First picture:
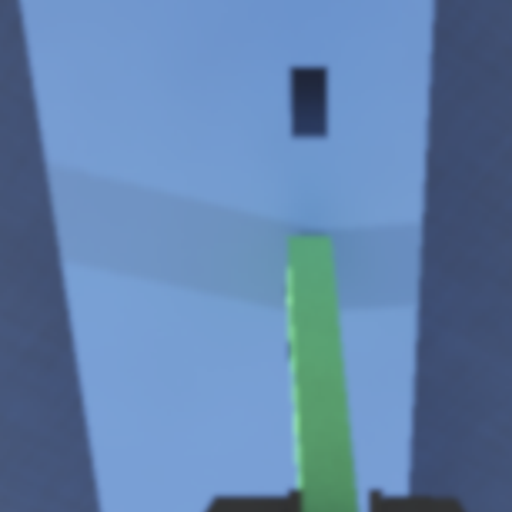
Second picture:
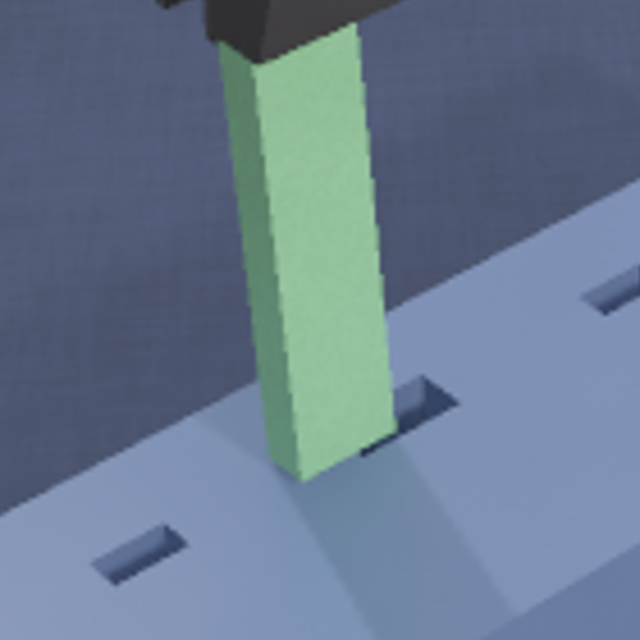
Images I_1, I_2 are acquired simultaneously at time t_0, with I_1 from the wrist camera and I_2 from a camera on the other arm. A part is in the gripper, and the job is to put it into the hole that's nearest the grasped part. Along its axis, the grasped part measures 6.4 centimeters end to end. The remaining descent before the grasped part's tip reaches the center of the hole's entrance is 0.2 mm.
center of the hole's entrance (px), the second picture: (393, 415)
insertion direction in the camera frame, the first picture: [-0.05, -0.69, 0.73]
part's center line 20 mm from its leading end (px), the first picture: (316, 371)
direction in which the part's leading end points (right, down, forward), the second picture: [0.03, 0.84, 0.53]
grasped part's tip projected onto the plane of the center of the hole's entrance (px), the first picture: (309, 272)
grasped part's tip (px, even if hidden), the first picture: (309, 273)
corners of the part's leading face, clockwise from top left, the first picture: (291, 238), (326, 237), (326, 307), (293, 308)
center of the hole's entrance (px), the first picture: (311, 323)
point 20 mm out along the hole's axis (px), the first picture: (314, 423)
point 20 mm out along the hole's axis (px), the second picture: (380, 246)
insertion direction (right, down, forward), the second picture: [0.01, 0.83, 0.55]

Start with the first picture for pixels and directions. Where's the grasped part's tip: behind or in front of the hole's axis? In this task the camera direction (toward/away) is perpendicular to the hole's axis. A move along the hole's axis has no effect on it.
in front

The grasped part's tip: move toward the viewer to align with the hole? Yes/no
no

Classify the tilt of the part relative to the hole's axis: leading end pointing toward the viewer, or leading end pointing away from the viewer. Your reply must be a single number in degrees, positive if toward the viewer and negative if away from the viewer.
0

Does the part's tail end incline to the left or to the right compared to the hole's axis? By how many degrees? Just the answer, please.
2° right

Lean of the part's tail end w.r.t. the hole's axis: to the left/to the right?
right
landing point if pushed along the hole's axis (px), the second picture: (333, 450)
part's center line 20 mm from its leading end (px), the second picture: (314, 275)
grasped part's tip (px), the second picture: (332, 448)
